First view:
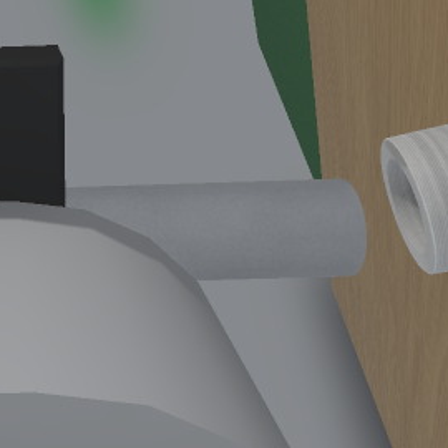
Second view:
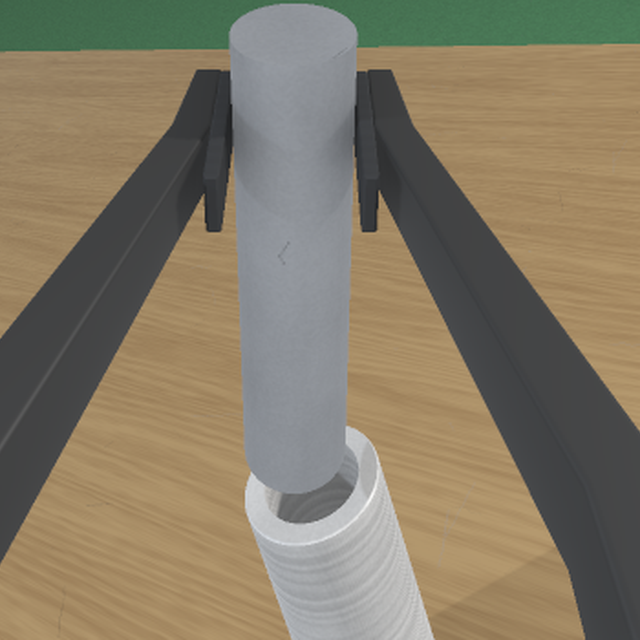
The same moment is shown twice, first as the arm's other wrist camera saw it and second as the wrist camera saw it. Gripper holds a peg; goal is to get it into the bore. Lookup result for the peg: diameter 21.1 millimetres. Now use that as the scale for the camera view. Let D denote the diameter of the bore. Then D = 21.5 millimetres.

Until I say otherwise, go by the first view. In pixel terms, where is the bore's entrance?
[405, 205]
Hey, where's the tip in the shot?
[344, 226]
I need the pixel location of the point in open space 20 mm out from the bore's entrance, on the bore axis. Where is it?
[311, 225]
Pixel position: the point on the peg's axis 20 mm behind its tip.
[251, 229]
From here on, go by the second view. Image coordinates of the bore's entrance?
[311, 478]
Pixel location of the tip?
[295, 444]
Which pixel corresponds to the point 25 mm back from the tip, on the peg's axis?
[294, 357]
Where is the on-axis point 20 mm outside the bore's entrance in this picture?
[286, 404]
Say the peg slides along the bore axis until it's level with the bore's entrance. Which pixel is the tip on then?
[312, 497]
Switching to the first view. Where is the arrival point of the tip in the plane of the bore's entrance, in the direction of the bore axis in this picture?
[413, 212]
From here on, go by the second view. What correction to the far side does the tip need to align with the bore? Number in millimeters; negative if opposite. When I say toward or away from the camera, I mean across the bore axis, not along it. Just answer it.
+4.8
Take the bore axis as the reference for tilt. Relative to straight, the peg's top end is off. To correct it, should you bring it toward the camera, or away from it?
away
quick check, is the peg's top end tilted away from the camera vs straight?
no
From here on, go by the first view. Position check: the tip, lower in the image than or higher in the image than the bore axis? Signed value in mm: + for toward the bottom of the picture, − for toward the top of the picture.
+1.8
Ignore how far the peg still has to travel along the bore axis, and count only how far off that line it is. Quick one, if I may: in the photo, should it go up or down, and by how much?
Up, 1.8 mm
